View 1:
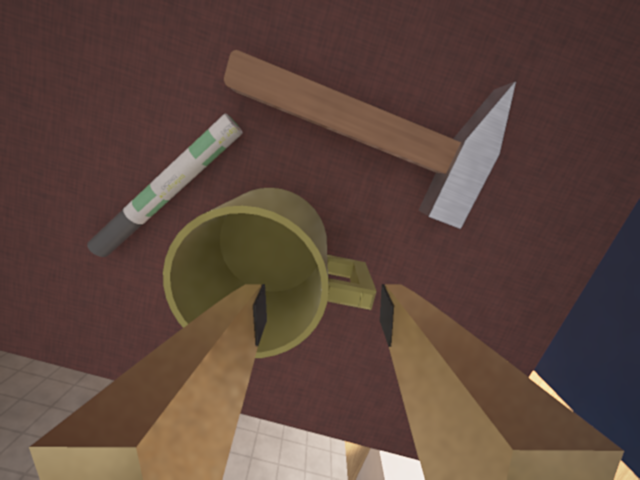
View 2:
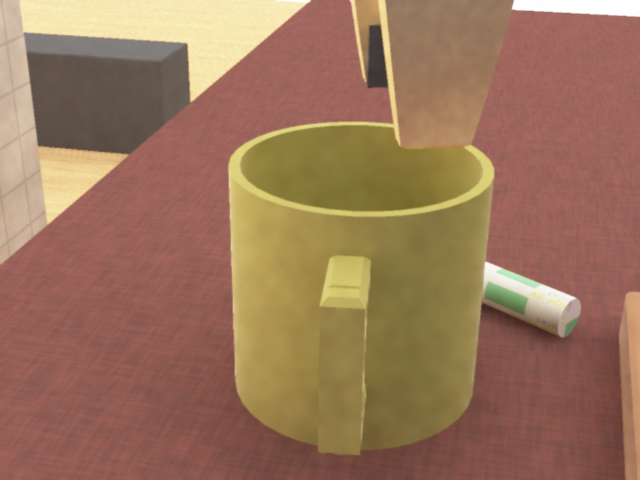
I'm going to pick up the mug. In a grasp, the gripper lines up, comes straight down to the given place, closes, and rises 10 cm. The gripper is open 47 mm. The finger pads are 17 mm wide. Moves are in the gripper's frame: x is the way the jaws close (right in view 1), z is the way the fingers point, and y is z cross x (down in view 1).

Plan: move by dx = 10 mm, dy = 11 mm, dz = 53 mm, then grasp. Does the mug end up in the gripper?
Yes.
